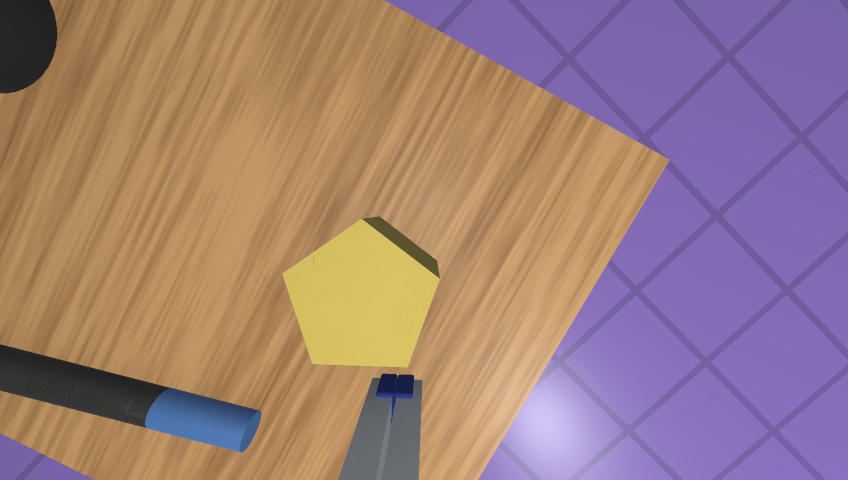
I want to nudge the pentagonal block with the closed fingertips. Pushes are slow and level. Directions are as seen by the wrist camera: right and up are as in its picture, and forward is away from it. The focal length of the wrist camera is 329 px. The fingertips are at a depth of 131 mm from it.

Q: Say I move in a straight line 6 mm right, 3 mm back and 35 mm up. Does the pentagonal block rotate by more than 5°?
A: Yes

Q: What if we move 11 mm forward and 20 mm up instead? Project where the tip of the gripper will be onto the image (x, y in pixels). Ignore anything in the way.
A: [399, 340]

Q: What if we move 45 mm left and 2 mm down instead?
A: [284, 402]
